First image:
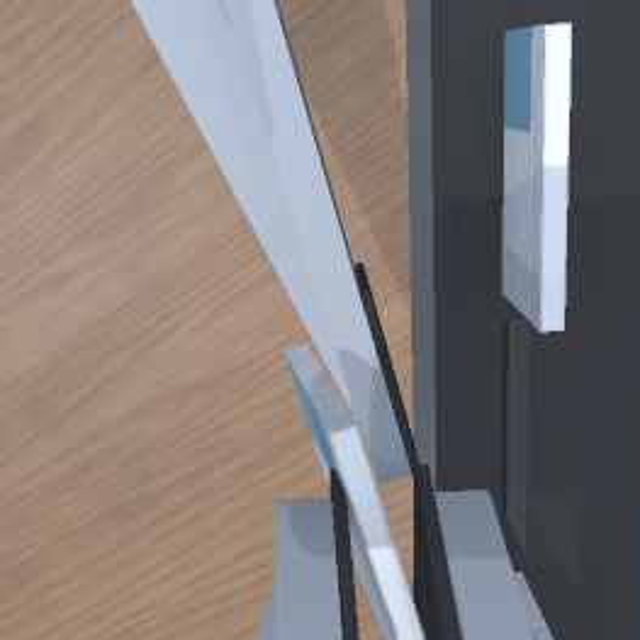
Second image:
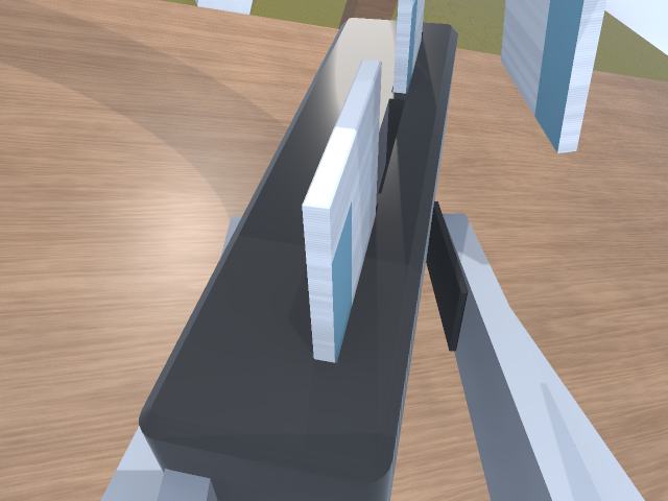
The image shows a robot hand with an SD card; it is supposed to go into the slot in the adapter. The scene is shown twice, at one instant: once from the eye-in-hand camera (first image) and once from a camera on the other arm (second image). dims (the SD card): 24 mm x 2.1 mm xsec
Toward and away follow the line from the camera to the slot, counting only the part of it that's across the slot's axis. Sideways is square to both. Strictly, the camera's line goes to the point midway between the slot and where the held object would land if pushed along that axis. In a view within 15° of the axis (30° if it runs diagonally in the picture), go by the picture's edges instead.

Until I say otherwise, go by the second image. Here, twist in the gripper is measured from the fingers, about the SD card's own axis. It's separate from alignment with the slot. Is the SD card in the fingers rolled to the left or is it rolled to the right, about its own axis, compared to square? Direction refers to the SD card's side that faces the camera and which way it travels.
Right
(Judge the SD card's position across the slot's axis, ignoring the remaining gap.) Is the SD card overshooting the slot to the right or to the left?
right
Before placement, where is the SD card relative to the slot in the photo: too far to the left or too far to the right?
It's too far to the right.
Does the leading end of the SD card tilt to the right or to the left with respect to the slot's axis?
Right
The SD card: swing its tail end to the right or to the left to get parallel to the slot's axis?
Right
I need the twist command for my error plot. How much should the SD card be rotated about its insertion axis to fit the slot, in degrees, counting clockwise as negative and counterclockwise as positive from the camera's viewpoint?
-15°
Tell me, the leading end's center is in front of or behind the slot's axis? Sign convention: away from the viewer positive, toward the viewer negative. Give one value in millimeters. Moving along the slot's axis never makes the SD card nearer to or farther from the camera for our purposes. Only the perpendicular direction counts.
-0.7
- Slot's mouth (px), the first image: [514, 441]
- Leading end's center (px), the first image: [333, 464]
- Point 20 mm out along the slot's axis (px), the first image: [550, 499]
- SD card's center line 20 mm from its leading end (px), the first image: [366, 529]
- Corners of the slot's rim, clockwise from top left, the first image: [502, 321], [528, 319], [525, 553], [500, 554]
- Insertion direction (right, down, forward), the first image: [-0.04, -0.36, 0.93]
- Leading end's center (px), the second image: [533, 102]
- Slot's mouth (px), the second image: [385, 141]
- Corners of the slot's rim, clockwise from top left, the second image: [389, 98], [405, 99], [381, 193], [361, 191]
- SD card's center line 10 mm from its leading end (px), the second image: [543, 23]
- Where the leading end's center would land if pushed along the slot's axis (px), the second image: [519, 158]
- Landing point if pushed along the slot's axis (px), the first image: [330, 440]
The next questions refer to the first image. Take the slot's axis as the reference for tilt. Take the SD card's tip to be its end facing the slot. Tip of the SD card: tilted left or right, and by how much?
Left by 6°
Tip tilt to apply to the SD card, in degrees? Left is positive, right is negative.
-6°
